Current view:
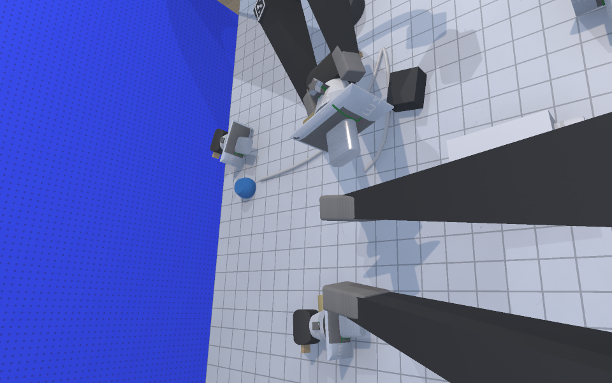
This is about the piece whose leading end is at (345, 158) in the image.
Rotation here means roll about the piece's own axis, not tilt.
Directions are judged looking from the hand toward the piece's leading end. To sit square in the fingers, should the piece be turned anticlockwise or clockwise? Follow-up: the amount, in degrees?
Clockwise, 14°
